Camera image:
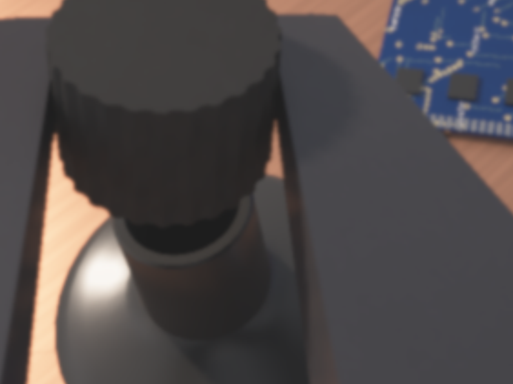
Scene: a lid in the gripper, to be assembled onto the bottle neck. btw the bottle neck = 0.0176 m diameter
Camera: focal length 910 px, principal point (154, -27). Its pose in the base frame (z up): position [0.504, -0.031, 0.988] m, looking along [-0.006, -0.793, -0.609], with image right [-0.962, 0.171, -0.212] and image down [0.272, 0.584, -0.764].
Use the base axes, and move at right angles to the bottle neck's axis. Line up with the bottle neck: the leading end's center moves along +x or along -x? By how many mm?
0 mm
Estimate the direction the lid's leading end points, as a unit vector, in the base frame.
[0.20, 0.01, -0.98]
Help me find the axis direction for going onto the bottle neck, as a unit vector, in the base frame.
[0.00, 0.00, -1.00]
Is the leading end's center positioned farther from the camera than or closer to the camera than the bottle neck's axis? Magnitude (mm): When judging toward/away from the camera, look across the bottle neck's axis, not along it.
0 mm
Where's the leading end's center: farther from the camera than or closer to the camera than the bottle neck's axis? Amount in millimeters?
0 mm
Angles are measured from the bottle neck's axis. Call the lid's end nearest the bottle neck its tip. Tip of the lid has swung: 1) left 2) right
1
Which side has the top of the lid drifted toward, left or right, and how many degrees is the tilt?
Right, 12°
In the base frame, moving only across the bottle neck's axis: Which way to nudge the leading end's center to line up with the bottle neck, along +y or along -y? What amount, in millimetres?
0 mm
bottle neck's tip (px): (181, 203)
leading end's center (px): (164, 140)
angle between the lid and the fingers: 90°
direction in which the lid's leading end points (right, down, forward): [0.02, 0.81, 0.58]
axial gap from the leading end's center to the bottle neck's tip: 12 mm
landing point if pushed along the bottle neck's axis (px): (184, 204)
